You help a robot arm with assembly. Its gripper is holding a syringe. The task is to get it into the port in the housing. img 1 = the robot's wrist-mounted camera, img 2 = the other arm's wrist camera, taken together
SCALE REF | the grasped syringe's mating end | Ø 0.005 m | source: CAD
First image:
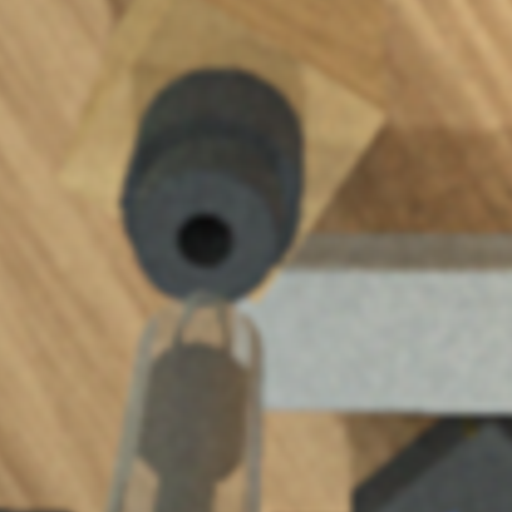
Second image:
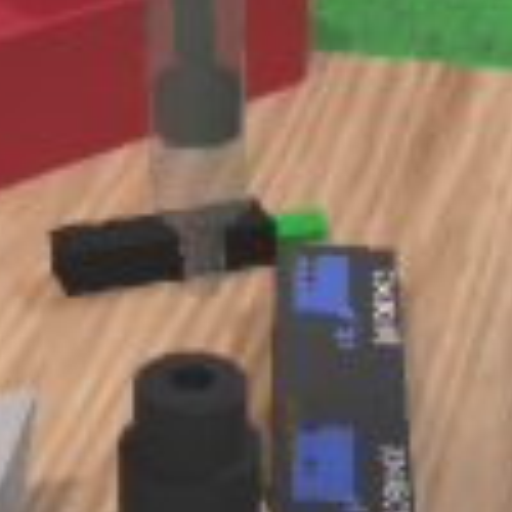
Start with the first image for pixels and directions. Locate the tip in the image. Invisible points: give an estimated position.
(205,311)
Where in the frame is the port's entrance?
(205,240)
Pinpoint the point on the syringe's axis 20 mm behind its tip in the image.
(196,396)
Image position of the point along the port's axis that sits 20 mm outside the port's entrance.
(191,324)
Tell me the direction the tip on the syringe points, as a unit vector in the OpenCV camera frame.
[0.02, -0.28, 0.96]
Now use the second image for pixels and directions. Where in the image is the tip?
(203,290)
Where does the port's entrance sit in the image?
(191,378)
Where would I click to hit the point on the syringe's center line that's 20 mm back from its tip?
(198,136)
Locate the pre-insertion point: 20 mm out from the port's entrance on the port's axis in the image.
(193,229)
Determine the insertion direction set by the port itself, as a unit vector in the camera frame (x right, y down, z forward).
[0.01, 0.84, 0.55]
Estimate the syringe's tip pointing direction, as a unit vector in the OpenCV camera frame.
[0.06, 0.83, 0.56]
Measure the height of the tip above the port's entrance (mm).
10.8
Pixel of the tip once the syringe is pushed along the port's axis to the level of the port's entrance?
(202,368)
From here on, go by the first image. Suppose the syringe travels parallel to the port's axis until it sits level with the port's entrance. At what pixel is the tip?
(212,267)
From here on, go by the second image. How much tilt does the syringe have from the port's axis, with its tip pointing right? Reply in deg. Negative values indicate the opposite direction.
+3
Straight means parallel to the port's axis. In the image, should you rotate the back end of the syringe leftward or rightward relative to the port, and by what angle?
Rightward, 3°
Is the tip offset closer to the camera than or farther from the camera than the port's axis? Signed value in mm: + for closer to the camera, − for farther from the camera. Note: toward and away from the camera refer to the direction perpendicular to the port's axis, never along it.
-2.3
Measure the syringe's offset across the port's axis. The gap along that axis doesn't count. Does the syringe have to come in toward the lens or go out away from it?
in
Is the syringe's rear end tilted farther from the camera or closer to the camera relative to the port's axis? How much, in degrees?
1 degree closer
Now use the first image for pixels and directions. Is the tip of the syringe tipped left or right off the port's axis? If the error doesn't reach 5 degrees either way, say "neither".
neither
